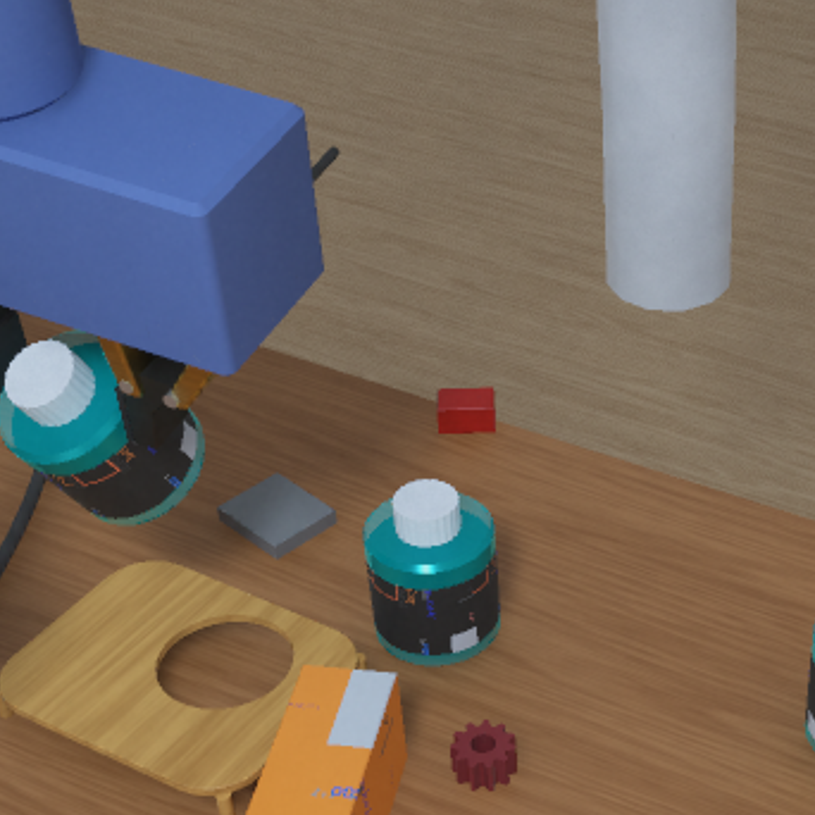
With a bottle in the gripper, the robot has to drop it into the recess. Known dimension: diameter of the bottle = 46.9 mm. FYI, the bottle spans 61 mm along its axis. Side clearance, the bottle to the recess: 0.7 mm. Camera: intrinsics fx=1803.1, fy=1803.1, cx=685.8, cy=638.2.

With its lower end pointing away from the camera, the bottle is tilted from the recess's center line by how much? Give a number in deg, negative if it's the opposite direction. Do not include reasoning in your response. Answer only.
+19
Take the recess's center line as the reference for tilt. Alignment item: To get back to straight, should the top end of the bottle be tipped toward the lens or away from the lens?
The top end should be tipped 19° away from the lens.
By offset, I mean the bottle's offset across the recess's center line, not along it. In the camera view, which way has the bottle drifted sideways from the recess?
To the left
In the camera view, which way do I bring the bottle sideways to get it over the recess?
To the right
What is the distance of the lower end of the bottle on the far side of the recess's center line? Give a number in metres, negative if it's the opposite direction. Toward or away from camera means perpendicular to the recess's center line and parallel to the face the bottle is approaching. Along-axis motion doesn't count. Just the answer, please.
+0.019
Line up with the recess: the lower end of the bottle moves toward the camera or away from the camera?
Toward
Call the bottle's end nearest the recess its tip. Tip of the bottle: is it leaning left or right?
Right.
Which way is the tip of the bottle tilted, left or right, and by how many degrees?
Right, 23 degrees
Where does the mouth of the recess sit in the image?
[224, 660]
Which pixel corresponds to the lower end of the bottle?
[143, 463]
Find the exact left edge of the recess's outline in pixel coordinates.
[155, 675]
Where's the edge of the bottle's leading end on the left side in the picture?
[86, 488]
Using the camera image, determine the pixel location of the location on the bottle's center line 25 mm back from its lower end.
[103, 429]
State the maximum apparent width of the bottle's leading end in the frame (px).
130
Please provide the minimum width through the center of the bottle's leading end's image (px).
100
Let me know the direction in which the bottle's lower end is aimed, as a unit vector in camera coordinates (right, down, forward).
[0.25, 0.36, 0.90]
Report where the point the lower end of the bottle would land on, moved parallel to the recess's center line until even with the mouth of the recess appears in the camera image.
[183, 632]
